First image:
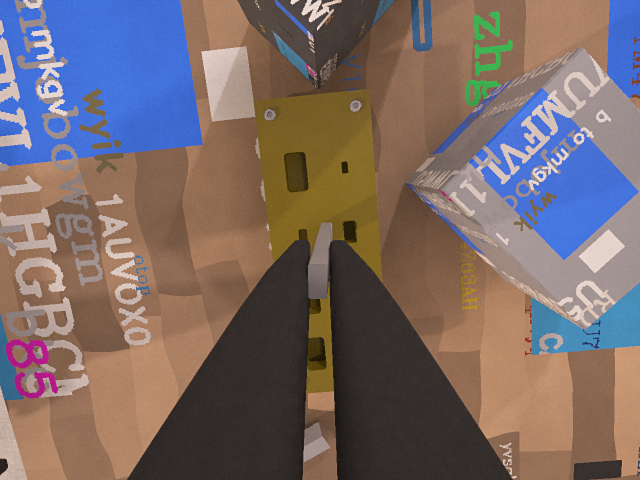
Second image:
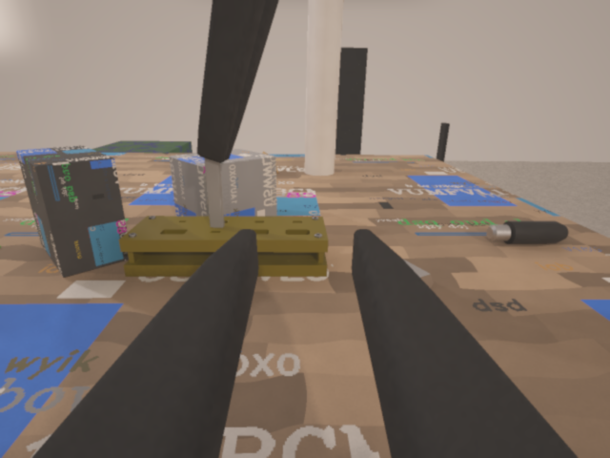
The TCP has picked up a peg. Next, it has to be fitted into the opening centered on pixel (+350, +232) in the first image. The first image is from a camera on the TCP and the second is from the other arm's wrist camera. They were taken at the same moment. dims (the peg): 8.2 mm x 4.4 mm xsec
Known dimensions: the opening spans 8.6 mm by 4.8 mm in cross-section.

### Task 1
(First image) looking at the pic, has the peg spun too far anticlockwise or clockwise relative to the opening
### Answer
clockwise

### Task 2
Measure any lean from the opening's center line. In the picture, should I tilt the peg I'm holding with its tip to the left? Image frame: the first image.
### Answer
Yes

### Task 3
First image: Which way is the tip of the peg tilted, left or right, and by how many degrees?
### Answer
Right, 2 degrees

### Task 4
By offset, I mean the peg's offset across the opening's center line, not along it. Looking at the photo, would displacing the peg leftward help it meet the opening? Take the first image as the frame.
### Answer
No

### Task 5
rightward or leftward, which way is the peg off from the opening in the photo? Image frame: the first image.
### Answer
leftward
